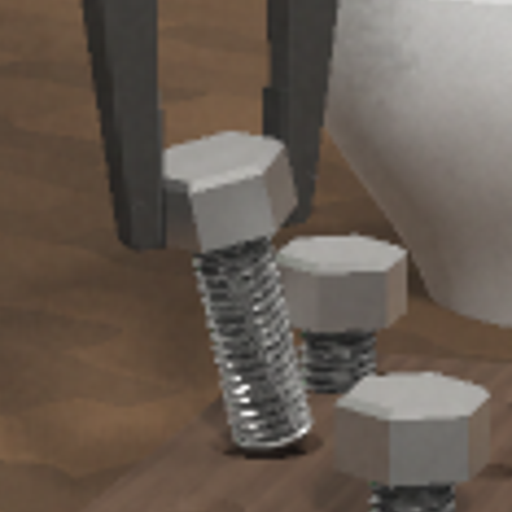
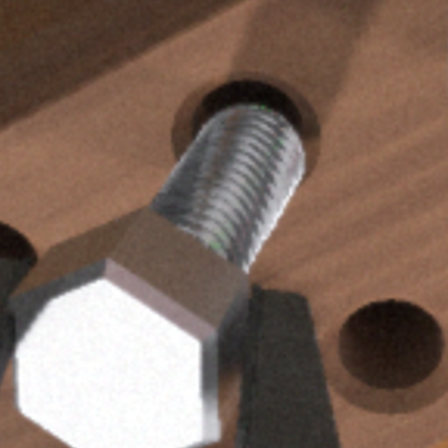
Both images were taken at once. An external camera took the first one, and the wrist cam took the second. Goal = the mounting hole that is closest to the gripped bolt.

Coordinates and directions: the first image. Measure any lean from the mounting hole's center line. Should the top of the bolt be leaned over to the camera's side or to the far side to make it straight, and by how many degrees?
To the far side, 7 degrees.
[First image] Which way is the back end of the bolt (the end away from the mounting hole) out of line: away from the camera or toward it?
Toward it
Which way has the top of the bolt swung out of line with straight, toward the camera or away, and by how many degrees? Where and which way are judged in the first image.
Toward the camera, 7°
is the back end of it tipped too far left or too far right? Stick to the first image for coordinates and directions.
left
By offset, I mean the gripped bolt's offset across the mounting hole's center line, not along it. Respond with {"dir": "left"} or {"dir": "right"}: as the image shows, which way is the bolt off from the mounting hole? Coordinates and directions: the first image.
{"dir": "right"}
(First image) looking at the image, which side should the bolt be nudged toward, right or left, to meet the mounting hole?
left
